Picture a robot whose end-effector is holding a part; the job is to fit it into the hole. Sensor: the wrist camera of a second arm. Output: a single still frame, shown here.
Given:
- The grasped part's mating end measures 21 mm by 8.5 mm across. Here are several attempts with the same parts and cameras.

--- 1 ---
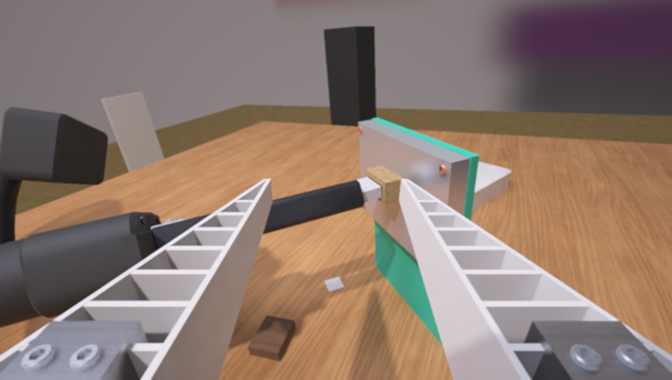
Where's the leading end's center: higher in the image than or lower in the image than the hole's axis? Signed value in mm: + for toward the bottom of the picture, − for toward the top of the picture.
0.0
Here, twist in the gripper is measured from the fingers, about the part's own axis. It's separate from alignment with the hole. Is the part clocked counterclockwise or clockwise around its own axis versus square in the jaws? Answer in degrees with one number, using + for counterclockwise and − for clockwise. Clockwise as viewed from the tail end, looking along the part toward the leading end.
-26.5
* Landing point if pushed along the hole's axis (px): (375, 186)

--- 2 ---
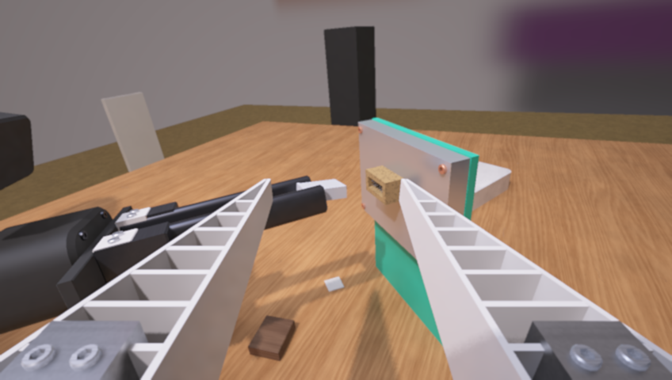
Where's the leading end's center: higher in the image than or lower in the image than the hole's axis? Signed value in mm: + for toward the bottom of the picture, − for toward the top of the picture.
-5.0
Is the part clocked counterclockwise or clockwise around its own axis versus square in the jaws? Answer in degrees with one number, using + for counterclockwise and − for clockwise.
-0.9
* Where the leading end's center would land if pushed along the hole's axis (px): (373, 180)

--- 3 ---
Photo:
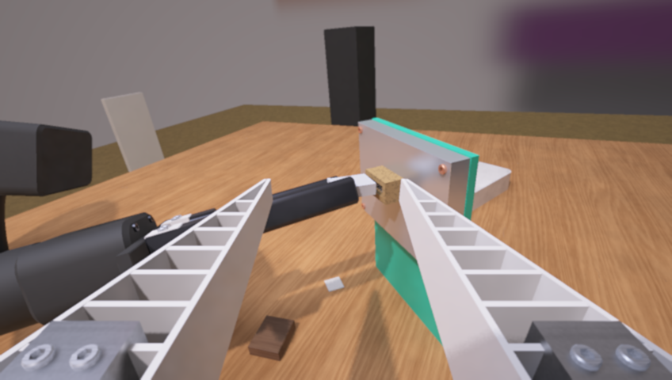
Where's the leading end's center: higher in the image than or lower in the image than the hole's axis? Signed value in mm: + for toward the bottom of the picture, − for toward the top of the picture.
-3.0
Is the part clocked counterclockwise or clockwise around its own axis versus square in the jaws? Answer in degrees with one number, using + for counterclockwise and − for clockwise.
-18.4
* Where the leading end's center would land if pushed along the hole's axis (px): (374, 182)

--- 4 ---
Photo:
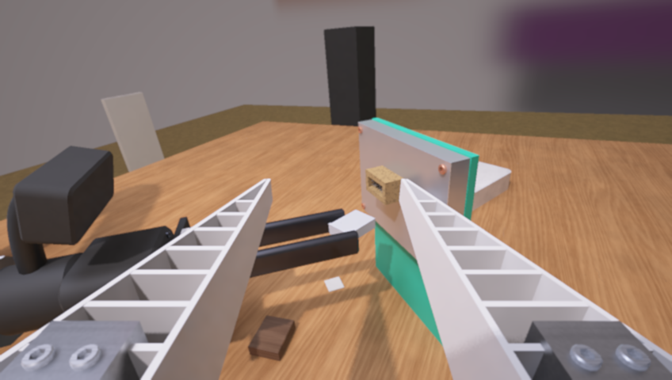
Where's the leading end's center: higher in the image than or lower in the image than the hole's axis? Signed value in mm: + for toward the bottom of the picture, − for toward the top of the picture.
+21.7
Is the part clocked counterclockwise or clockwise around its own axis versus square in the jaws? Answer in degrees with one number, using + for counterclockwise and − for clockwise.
-0.2
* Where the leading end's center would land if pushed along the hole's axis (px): (370, 216)

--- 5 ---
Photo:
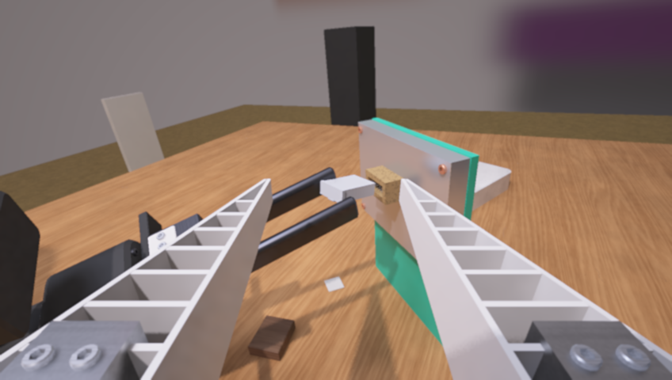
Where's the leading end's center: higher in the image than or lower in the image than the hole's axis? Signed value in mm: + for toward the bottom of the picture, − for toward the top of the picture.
-3.4
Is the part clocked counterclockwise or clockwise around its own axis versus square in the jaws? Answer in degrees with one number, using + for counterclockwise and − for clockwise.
+22.4
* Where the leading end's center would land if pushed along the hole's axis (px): (380, 180)

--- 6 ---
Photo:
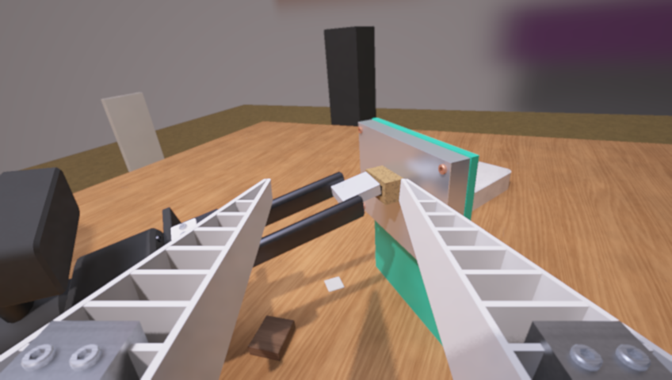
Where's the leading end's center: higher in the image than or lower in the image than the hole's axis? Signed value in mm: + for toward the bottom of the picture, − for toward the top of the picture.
-3.3
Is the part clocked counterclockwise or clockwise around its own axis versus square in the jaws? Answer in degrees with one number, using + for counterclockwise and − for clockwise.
+8.4
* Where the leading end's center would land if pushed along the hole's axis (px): (374, 182)

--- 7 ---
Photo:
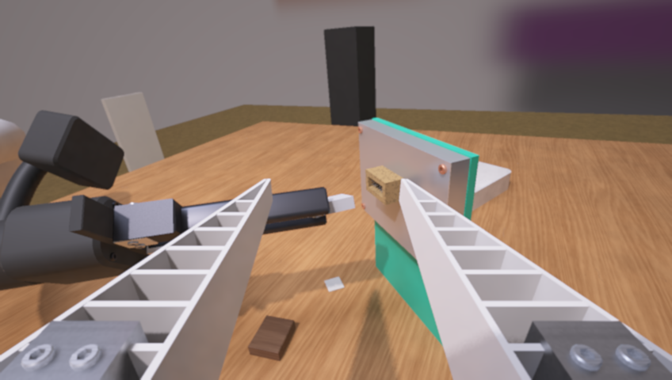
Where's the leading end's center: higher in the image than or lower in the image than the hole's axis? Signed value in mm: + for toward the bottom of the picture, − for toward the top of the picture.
+5.1
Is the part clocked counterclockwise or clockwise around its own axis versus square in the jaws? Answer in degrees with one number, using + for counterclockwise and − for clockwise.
-26.0
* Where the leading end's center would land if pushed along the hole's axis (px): (374, 193)

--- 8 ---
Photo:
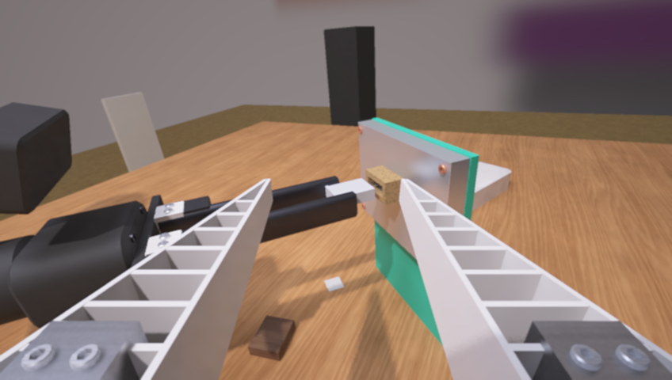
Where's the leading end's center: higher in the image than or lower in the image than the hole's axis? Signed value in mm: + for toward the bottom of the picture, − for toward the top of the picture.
0.0
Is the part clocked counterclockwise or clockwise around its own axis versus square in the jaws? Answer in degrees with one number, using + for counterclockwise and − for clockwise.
0.0
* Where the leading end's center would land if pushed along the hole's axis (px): (375, 186)
